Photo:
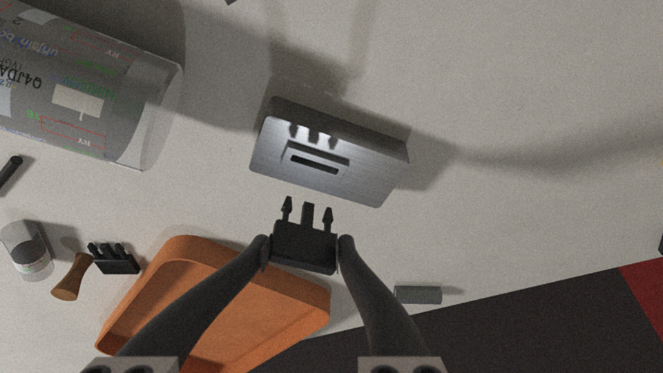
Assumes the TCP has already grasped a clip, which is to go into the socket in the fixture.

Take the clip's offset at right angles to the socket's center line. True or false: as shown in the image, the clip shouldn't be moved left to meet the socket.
True
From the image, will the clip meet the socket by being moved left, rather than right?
No
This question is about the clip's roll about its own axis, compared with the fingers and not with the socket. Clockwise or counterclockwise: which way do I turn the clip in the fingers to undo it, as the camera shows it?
counterclockwise
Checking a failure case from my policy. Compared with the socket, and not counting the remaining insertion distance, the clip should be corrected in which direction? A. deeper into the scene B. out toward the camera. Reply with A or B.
B
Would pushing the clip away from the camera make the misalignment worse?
Yes
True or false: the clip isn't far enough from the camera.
False
